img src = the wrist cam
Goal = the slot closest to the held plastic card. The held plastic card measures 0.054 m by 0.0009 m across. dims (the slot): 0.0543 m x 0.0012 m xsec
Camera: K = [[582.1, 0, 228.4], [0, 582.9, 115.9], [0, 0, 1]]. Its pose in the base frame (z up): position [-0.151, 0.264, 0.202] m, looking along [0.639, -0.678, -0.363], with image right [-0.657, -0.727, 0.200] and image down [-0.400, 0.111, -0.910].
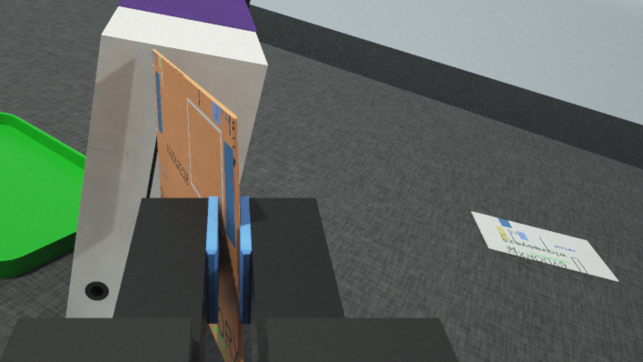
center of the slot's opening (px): (157, 144)
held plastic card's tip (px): (158, 135)
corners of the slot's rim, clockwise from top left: (168, 69), (172, 70), (147, 212), (143, 211)
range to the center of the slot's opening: 19.3 cm
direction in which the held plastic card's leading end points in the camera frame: [-0.28, -0.24, 0.93]
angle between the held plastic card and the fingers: 19 degrees
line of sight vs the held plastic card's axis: 18 degrees
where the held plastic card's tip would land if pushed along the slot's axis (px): (159, 126)
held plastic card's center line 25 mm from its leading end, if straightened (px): (152, 172)

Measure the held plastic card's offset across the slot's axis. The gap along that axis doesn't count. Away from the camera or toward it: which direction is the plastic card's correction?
Away from the camera.

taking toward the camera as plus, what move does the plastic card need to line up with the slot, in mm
-7 mm

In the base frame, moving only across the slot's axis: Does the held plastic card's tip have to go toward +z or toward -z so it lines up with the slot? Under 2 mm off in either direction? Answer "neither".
-z

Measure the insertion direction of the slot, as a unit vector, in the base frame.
[0.78, -0.63, 0.00]

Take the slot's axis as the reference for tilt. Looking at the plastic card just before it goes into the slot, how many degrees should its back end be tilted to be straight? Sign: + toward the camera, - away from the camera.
-10°

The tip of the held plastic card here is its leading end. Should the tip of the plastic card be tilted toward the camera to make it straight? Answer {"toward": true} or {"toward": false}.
{"toward": true}

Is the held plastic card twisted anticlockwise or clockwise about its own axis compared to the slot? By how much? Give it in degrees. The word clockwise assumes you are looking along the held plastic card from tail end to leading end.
12 degrees anticlockwise

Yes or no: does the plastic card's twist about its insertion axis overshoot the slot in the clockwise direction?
No

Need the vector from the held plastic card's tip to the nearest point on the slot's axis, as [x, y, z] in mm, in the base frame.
[-0.1, -0.2, -6.7]

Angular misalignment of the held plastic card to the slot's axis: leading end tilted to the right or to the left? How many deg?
12 degrees left

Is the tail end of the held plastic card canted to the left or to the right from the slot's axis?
right

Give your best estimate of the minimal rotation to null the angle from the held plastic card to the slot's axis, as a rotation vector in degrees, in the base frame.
[-7, -8, -11]
